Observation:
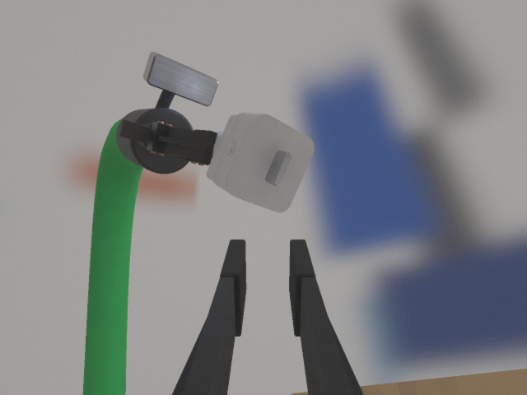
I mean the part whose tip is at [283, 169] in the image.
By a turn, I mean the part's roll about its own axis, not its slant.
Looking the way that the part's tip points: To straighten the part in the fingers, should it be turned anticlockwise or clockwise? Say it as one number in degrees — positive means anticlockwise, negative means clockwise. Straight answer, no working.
-7
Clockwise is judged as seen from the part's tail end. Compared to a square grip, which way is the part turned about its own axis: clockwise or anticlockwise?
anticlockwise
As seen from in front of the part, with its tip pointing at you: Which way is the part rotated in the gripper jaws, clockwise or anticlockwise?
clockwise
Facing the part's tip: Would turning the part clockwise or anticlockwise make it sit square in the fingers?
anticlockwise
